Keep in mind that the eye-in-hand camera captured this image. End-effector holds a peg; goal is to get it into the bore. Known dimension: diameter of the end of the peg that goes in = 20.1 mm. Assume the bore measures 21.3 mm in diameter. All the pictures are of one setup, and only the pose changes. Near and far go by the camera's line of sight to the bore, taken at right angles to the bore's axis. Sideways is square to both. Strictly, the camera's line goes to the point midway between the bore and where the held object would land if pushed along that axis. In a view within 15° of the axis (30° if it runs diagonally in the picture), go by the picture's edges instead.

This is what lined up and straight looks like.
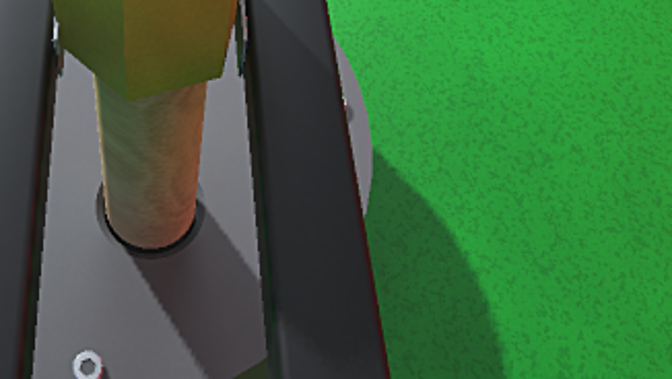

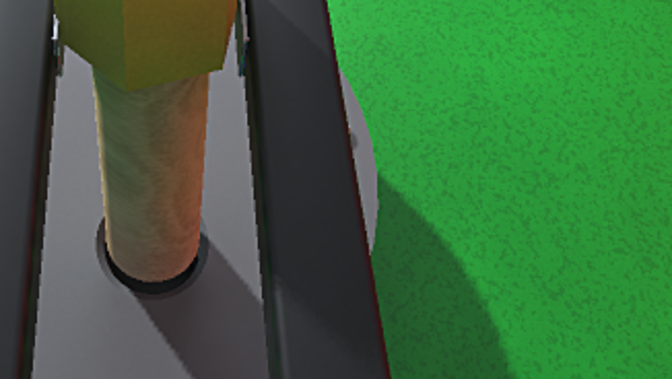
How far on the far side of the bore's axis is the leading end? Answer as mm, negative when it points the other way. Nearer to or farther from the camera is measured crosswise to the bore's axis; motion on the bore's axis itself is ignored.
0.5
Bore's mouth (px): [152, 242]

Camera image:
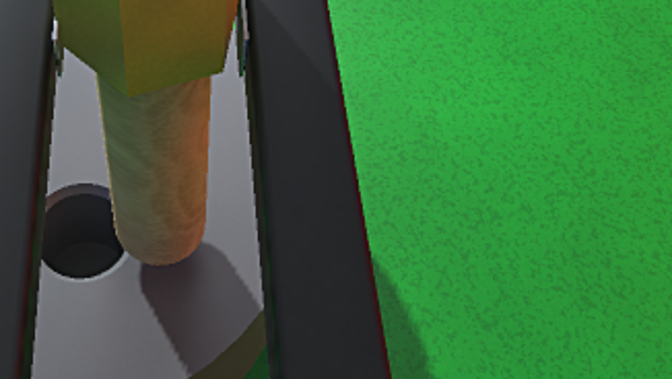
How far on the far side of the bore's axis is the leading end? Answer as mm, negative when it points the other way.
-2.4
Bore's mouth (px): [82, 230]

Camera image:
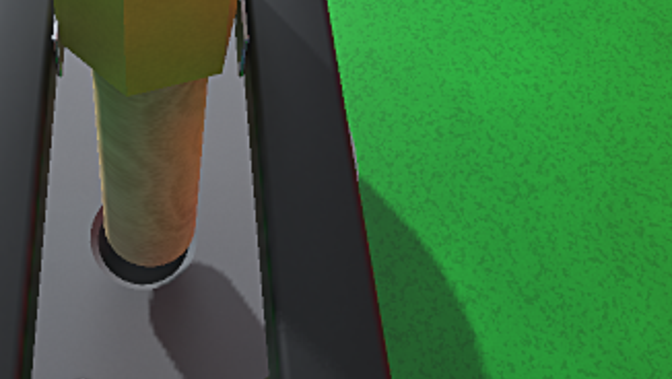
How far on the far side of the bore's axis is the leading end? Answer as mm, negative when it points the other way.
-1.5
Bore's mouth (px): [143, 235]

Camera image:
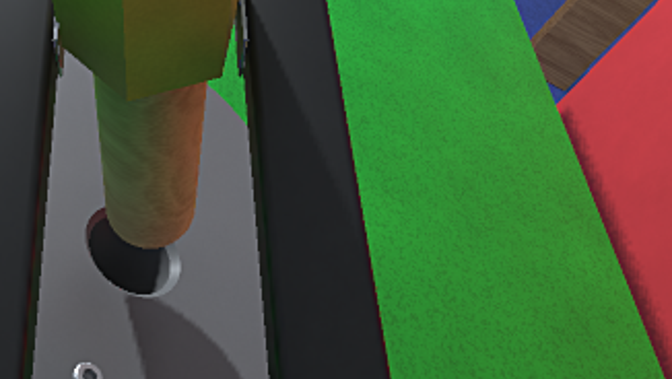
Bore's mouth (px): [133, 249]

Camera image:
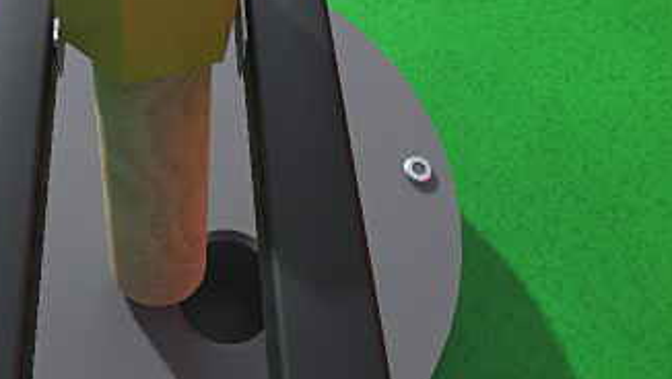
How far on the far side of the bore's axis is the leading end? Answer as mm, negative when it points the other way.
2.1
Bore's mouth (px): [227, 288]

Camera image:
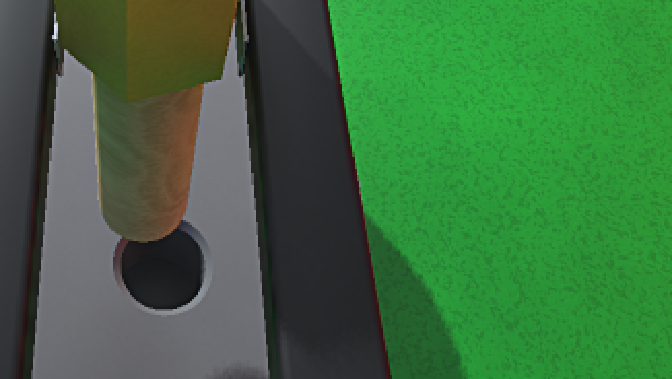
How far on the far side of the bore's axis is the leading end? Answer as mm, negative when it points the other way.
3.9
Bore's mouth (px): [163, 263]
